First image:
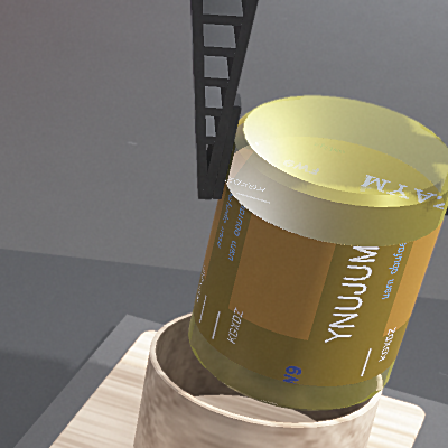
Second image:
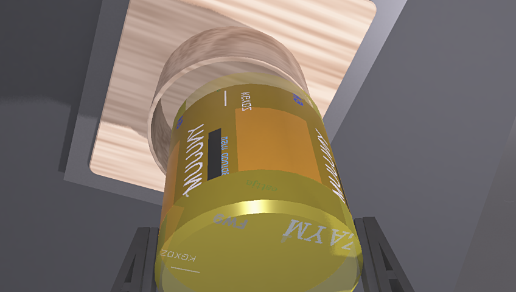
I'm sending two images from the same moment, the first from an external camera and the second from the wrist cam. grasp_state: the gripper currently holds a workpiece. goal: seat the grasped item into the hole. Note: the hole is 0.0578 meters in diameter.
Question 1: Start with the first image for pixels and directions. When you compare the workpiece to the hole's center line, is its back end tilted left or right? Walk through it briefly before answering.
Leading end at (286, 353)
50 mm back along its center line: (334, 187)
If it were straight, that would be at (327, 178)
The difference has a component of 8.8 px right
At about 4.24 px/mm, that's 8.8 / 4.24 = 2.1 mm
Its back end leans asin(2.1 / 50) = 2° that way, so its leading end points left
Answer: right

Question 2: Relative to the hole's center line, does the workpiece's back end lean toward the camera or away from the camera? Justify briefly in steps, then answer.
If it were straight, the workpiece would be seen about 61° from end-on
It's seen about 56° from end-on
Its back end leans 61 - 56 = 5° toward the camera, so its leading end points away from the camera
Answer: toward

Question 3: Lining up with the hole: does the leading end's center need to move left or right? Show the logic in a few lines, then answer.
Leading end at (286, 353), hole at (265, 363)
Gap along the axis ≈ 2.5 mm
Pushed straight in, it lands at (285, 361)
Its miss has a component of 19.3 px right
Scale that way ≈ 3.9 px/mm
Offset = 19.3 / 3.9 = 4.9 mm
Answer: left

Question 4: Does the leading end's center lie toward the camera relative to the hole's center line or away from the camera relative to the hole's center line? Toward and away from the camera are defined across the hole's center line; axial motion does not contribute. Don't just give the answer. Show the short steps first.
The first image: leading end at (286, 353), hole at (265, 363)
The second image: leading end at (248, 135), hole at (232, 137)
Let g be the gap along the axis, d the offset away from the first image's camera, and s the offset to the right in the first image
s ≈ 4.9 mm
In the first image it looks 3.5 mm out along the axis: 0.87 g + 0.49 d = 3.5
In the second image it looks -0.4 mm out along the axis: 0.51 g - 0.85 d + 0.14 s = -0.4
Solving: g = 2.5 mm, d = 2.8 mm
Answer: away

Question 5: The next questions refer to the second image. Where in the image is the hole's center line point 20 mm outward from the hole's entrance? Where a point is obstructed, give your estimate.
(232, 169)

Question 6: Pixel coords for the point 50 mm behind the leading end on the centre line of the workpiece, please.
(257, 245)

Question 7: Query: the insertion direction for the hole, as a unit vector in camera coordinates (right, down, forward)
[-0.04, -0.53, 0.85]

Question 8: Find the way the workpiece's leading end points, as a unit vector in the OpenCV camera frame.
[-0.07, -0.61, 0.79]

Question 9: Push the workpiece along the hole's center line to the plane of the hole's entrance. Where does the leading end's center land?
(247, 132)
